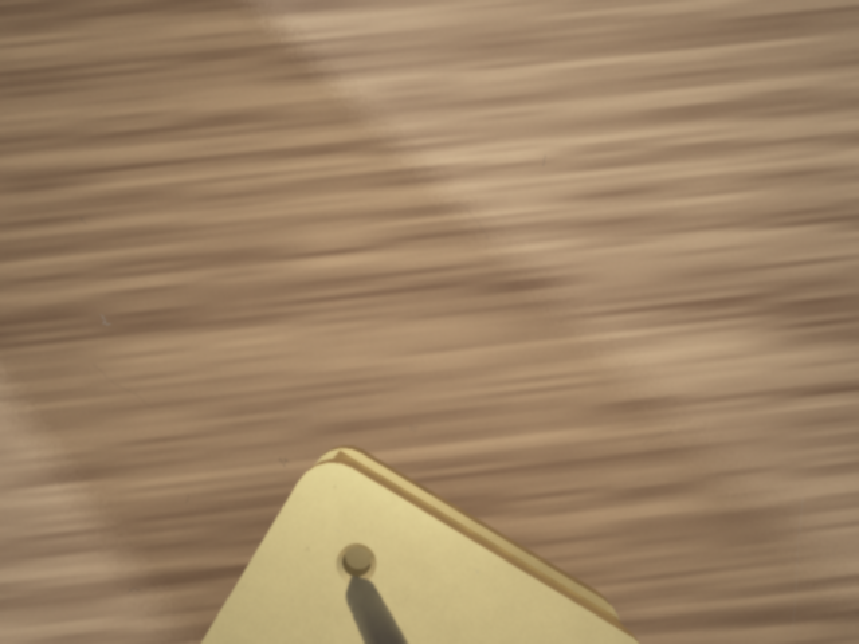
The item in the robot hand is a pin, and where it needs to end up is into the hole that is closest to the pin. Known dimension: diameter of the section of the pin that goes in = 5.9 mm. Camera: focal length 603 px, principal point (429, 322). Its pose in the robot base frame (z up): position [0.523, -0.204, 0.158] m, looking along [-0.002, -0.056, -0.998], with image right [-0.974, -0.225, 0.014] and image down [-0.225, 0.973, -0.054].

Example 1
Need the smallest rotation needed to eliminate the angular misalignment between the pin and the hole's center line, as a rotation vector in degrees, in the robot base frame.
[-4, 16, 0]
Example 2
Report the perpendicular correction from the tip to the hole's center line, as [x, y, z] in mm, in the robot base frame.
[0.1, 0.1, 0.0]
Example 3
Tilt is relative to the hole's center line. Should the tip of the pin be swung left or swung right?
It should be swung right.
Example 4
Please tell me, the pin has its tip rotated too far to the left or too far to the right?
Too far to the left.
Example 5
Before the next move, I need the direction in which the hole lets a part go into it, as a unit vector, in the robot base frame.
[0.00, 0.00, -1.00]
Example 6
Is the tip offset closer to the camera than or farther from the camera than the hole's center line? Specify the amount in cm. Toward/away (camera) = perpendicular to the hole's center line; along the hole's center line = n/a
Closer, 0.01 cm
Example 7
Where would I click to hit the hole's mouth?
(356, 563)
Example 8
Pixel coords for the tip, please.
(352, 577)
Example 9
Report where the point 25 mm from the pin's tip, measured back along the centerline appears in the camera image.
(380, 632)
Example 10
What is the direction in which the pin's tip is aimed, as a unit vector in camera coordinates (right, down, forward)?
[-0.30, 0.05, 0.95]
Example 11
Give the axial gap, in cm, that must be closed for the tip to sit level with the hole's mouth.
0.82 cm
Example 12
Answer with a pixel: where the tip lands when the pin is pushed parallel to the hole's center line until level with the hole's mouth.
(356, 563)
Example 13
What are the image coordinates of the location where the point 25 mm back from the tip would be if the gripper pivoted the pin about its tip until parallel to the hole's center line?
(334, 635)
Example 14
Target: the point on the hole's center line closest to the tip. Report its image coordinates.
(351, 577)
